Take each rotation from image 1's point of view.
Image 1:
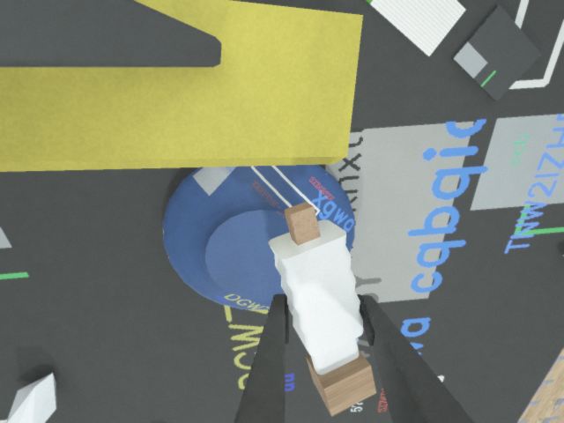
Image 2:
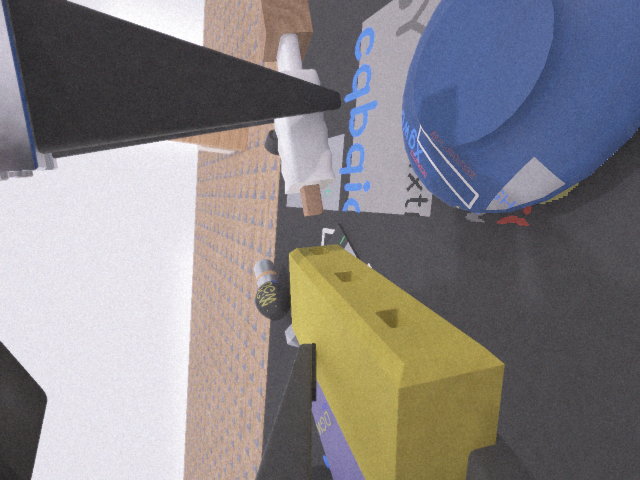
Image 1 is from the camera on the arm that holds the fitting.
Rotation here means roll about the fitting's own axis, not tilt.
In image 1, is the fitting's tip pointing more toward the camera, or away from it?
Toward

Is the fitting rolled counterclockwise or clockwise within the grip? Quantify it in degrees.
Counterclockwise, 19°
